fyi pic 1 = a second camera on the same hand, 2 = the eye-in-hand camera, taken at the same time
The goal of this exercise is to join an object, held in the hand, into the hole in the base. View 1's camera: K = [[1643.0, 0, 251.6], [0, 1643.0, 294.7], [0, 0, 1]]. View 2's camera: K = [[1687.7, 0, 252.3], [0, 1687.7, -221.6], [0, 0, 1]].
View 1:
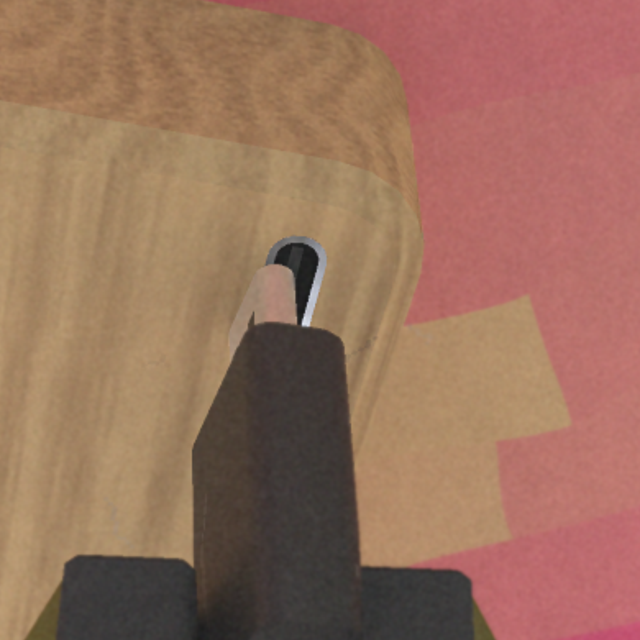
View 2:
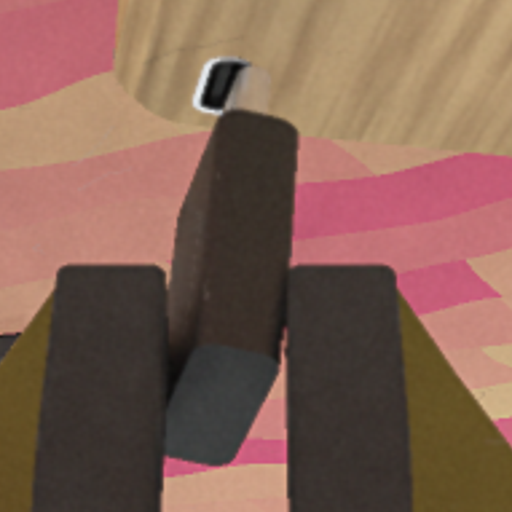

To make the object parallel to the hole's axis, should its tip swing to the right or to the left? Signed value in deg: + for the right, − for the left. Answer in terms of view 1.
3
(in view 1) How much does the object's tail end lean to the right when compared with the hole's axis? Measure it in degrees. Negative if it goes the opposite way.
3
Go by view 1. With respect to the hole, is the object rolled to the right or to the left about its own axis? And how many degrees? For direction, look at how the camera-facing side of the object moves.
5° right
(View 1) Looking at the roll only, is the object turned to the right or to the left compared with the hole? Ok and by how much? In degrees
5° right
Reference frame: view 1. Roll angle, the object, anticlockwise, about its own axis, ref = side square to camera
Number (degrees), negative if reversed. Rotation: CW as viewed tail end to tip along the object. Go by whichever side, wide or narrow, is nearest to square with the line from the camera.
-18
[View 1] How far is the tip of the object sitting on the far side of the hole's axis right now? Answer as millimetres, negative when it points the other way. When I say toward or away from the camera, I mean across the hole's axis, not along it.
-0.2
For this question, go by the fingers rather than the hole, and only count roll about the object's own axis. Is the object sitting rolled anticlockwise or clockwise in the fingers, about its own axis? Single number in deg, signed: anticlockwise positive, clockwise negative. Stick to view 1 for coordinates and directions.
-15
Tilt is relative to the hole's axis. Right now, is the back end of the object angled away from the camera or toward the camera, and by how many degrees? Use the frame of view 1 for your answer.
Away from the camera, 14 degrees
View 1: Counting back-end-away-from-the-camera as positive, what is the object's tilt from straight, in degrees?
14 degrees
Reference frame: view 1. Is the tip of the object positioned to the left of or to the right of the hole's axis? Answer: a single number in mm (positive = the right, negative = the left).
-1.7
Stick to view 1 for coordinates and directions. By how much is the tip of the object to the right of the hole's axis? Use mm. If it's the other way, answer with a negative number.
-1.7
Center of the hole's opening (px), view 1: (287, 296)
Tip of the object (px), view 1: (260, 302)
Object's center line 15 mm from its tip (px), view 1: (269, 505)
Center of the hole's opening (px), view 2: (222, 85)
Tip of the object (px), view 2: (244, 98)
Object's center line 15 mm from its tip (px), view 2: (228, 263)
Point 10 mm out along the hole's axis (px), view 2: (218, 208)
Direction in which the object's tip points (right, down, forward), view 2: [0.07, -0.62, 0.78]
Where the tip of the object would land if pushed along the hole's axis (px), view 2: (244, 87)
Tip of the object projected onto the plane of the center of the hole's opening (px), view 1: (260, 293)
